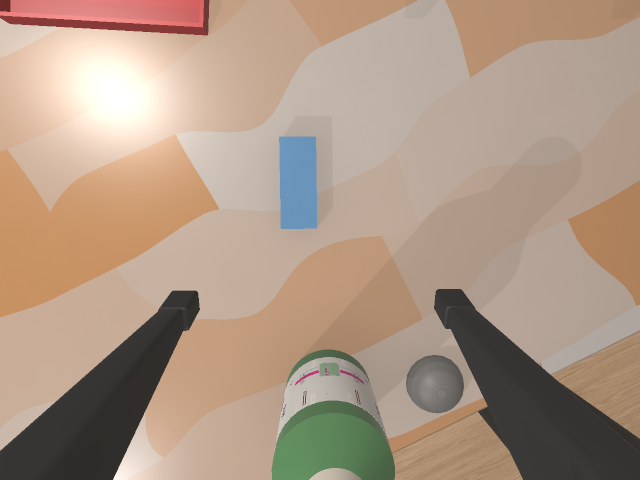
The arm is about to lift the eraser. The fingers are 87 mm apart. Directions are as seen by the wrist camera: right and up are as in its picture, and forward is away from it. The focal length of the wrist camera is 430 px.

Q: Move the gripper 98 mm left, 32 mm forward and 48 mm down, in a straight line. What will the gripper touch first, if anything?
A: Nothing
